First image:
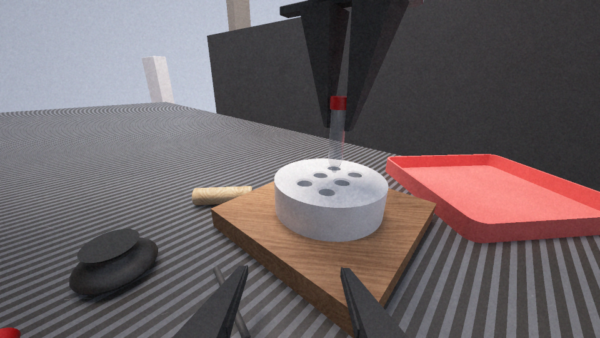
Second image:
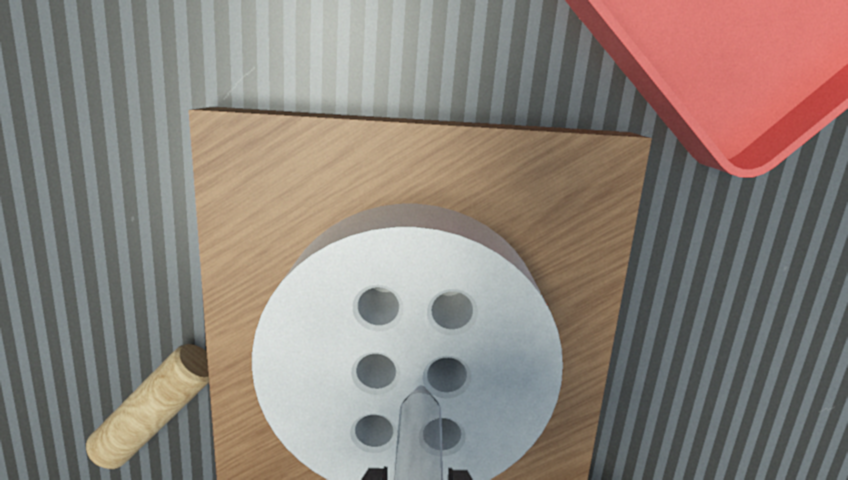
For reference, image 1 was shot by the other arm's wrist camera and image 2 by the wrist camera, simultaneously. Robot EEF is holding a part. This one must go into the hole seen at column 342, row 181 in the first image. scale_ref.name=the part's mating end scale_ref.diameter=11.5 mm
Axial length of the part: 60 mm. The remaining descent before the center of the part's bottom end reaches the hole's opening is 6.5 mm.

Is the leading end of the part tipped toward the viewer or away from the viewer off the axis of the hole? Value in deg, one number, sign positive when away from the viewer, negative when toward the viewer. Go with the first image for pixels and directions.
-0.1

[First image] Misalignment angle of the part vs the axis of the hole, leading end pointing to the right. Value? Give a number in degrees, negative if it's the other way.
0.4

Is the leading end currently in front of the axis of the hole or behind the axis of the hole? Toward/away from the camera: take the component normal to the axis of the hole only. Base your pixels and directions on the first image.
behind

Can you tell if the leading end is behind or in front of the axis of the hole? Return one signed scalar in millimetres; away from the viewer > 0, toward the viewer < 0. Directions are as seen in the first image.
4
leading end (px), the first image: [334, 172]
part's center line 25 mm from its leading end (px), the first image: [336, 143]
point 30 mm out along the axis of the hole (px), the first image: [345, 146]
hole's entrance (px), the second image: [447, 377]
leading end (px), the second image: [421, 389]
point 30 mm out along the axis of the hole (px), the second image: [451, 442]
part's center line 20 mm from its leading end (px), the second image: [419, 433]
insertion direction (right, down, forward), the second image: [0.00, -0.31, 0.95]
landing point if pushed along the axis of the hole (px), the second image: [421, 377]
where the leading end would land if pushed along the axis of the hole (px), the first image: [333, 179]
